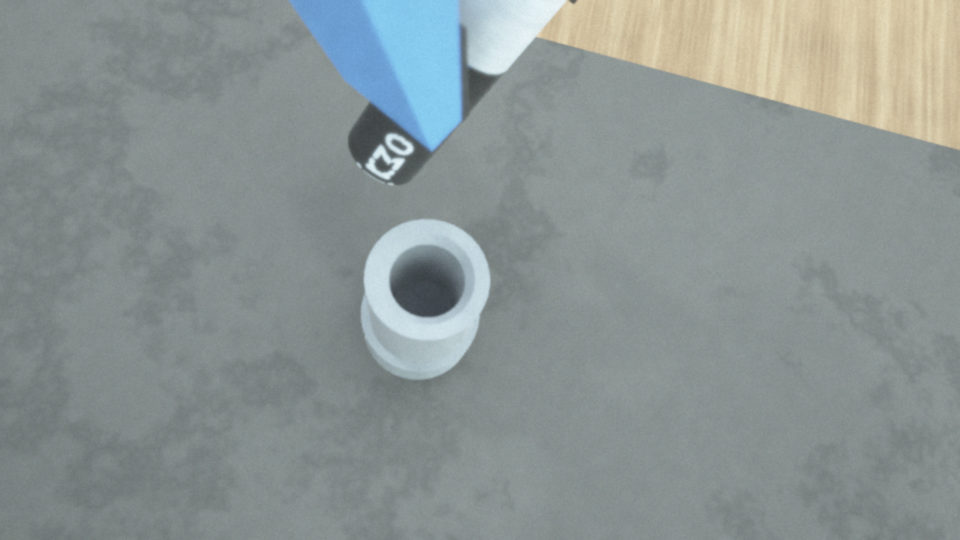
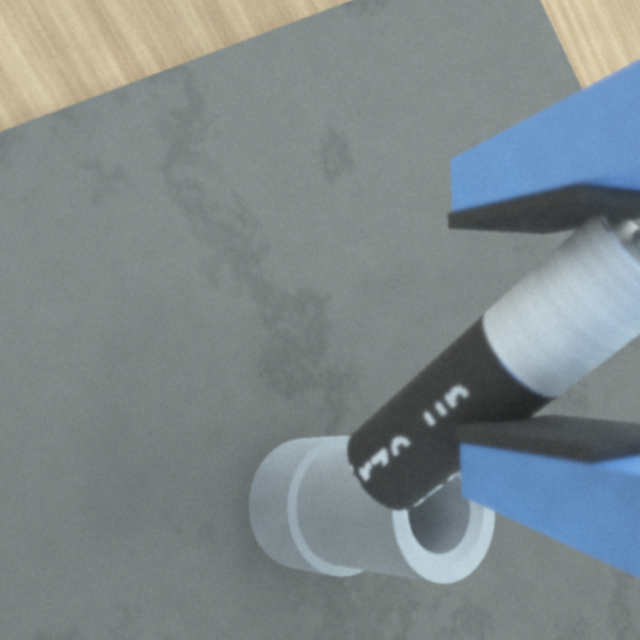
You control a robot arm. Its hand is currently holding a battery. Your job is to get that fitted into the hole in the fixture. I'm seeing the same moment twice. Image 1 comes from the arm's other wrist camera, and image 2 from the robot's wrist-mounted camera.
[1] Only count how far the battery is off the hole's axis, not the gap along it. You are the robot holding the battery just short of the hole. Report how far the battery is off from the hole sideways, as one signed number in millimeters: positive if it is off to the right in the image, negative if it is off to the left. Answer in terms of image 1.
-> -10 mm
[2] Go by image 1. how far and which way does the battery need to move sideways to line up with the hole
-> 10 mm right
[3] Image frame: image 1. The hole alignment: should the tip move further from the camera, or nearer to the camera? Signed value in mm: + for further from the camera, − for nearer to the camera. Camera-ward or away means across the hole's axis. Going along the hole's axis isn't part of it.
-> -21
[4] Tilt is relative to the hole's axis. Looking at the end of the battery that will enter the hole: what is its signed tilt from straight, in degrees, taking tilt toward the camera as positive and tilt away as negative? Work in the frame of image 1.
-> 16.9°
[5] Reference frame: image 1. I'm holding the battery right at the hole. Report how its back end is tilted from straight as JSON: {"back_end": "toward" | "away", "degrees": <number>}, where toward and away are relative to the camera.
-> {"back_end": "away", "degrees": 16.9}
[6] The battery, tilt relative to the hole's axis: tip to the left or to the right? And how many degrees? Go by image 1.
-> left, 26.4°
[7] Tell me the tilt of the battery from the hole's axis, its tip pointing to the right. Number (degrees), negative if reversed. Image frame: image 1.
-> -26.4
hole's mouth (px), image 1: (427, 278)
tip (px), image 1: (382, 153)
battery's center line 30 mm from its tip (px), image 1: (472, 36)
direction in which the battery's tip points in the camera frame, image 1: [-0.56, 0.47, 0.68]
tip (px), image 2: (383, 469)
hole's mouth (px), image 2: (446, 510)
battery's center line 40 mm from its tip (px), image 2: (581, 303)
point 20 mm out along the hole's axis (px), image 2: (535, 515)
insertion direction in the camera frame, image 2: [-0.58, 0.17, 0.80]
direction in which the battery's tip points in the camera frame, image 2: [-0.59, 0.62, 0.51]
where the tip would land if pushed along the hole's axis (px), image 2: (345, 469)
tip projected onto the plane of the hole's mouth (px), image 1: (383, 176)
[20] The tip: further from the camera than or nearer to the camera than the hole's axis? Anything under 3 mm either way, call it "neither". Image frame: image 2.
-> nearer
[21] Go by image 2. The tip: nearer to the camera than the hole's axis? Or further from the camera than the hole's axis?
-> nearer
